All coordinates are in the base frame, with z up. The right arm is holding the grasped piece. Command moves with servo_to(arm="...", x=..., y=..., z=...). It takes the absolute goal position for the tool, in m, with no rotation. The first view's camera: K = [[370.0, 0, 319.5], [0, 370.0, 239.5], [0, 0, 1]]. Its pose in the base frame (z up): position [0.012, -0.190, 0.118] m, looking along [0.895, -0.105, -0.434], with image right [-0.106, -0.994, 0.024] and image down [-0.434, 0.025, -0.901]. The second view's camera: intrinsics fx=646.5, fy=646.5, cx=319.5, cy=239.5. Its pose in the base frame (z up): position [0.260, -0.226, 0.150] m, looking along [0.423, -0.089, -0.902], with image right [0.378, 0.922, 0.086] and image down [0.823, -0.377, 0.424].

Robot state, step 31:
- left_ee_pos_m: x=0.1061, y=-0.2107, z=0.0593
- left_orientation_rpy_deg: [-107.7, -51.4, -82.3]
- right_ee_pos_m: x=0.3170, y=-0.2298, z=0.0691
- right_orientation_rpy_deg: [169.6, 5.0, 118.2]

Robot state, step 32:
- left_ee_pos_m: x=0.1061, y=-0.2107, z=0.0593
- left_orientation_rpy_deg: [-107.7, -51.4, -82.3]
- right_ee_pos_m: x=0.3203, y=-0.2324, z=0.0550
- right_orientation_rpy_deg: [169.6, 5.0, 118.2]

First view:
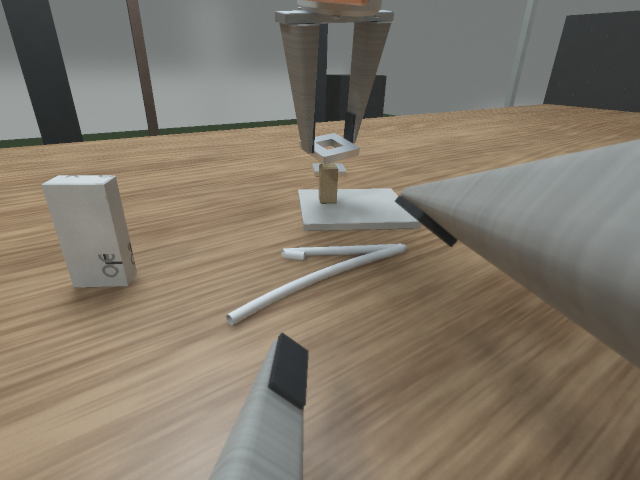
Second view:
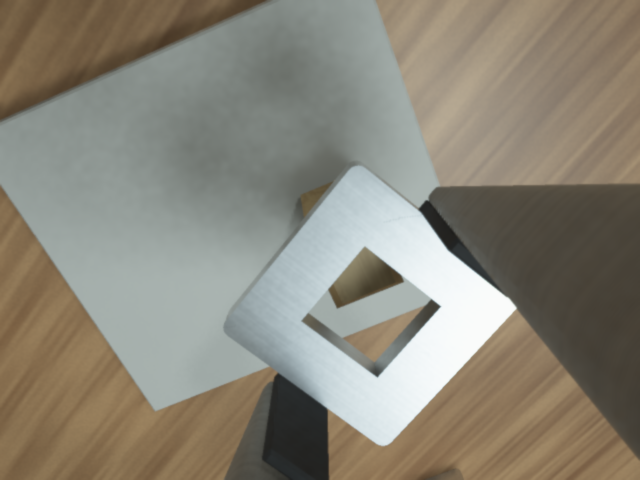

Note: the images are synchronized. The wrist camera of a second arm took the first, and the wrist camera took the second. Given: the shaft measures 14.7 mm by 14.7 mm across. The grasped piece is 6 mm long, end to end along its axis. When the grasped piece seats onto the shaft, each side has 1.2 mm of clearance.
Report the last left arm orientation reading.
[-107.7, -51.4, -82.3]
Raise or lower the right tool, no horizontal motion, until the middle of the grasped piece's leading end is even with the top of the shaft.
servo_to(arm="right", x=0.3203, y=-0.2324, z=0.0434)
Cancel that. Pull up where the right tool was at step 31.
x=0.3170, y=-0.2298, z=0.0691
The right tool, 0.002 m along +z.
servo_to(arm="right", x=0.3203, y=-0.2324, z=0.0570)
